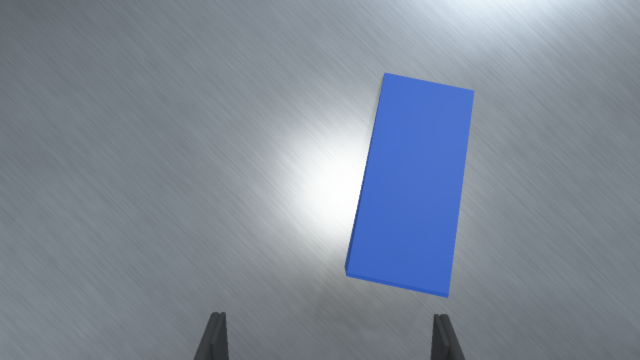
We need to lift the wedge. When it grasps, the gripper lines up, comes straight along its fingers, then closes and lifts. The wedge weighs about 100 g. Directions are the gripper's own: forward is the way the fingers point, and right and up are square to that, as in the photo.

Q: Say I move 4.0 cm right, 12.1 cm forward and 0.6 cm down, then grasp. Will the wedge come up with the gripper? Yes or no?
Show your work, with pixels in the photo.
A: Open fingertips: [348, 211] and [464, 212]
Their height above the table: 2.2 cm
Way in: clear.
The fingers overlap it by 1.2 cm from their tips.
Width at the pads: 5.5 cm
Once gripped, the pads press on it about 15° from head-on.
Weight: about 100 g
Center of mass: [406, 206]
The pads can hold that.
Answer: Yes
